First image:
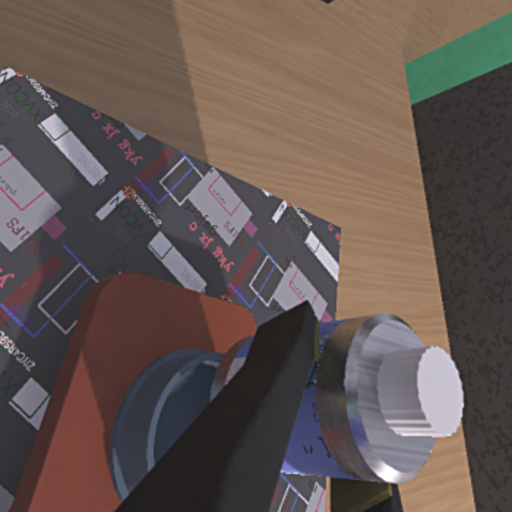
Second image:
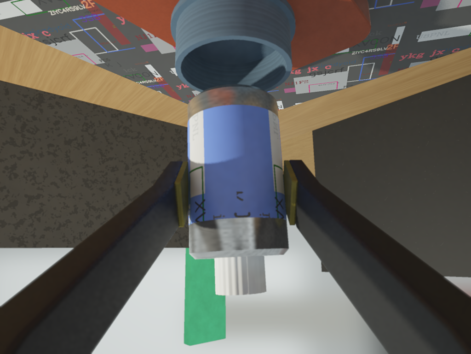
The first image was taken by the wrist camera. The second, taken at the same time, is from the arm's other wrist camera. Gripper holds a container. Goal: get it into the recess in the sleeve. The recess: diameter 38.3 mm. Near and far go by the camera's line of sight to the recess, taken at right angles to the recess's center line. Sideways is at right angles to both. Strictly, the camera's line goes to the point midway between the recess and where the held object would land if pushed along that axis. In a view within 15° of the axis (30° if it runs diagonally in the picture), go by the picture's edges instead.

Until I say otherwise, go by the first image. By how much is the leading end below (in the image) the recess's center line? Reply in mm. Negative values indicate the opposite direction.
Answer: -9.0
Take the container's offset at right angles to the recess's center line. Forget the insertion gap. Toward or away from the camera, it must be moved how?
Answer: Toward the camera
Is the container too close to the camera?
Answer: No.
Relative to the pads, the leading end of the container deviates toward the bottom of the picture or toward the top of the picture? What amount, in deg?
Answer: down, 1.9 degrees
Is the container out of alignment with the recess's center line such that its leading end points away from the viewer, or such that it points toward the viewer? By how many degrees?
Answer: away, 1.9 degrees
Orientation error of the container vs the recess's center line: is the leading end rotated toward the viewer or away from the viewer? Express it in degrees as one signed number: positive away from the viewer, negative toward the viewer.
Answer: 1.9
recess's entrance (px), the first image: [211, 432]
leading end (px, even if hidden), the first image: [254, 397]
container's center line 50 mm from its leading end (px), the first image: [372, 392]
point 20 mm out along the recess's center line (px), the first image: [253, 434]
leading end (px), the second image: [232, 103]
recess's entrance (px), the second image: [233, 71]
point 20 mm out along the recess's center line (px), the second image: [234, 123]
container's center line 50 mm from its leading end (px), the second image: [238, 230]
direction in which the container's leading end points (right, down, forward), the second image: [-0.05, -0.97, 0.24]
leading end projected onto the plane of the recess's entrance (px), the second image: [232, 89]
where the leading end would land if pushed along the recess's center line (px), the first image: [242, 397]
